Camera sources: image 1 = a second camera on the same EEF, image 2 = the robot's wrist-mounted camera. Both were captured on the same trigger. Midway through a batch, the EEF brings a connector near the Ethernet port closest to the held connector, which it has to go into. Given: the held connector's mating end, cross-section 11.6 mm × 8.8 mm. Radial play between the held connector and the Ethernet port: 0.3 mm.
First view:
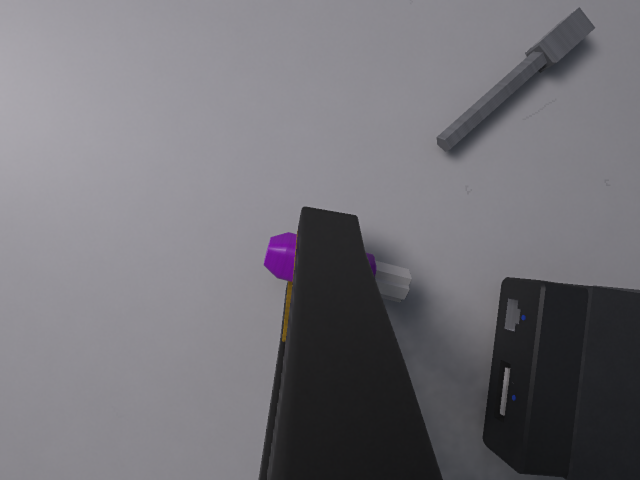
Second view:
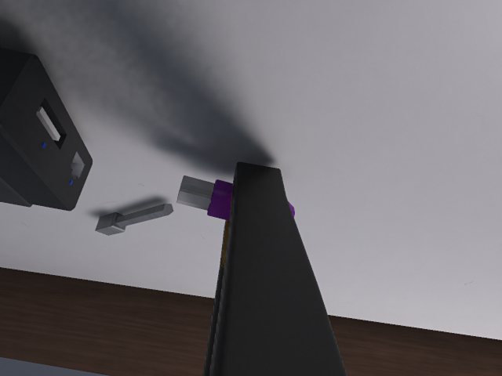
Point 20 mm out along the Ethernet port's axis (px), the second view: (123, 173)
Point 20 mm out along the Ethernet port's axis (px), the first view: (464, 308)
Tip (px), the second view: (180, 188)
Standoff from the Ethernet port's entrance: 45.2 mm
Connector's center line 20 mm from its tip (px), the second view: (221, 199)
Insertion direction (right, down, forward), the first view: [0.98, 0.15, 0.14]
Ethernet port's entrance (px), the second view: (77, 165)
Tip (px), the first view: (405, 286)
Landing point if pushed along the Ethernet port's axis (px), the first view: (512, 300)
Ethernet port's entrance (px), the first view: (511, 314)
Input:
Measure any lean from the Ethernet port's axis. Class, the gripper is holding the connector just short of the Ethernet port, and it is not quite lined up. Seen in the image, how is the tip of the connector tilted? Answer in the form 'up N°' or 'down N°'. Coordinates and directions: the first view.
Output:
down 6.0°
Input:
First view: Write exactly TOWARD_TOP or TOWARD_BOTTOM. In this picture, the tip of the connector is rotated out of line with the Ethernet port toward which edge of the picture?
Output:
TOWARD_BOTTOM
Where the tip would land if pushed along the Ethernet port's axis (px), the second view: (81, 170)
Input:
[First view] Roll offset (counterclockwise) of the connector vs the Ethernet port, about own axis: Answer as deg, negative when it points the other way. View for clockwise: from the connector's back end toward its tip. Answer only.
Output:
-33.4
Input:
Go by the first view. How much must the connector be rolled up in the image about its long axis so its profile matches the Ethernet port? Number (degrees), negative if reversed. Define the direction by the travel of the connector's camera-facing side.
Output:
33.4
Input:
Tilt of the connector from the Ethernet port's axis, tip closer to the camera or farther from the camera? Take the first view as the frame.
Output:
Farther
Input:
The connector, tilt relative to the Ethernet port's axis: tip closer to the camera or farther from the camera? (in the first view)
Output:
Farther
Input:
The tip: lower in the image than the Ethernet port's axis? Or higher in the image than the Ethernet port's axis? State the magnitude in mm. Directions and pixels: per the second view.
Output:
Lower, 1.8 mm
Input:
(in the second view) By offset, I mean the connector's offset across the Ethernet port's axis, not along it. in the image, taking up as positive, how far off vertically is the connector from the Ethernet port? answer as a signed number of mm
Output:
-1.8 mm
